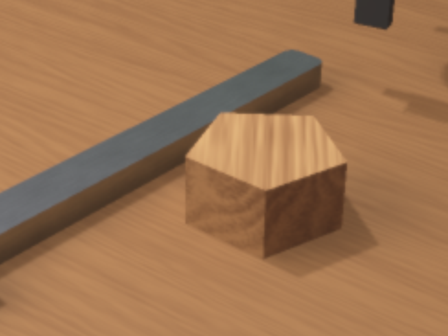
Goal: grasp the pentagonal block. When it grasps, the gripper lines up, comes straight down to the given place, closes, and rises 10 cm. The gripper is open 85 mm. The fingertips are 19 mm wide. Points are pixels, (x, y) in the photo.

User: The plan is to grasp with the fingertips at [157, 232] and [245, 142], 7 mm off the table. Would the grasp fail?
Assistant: No.
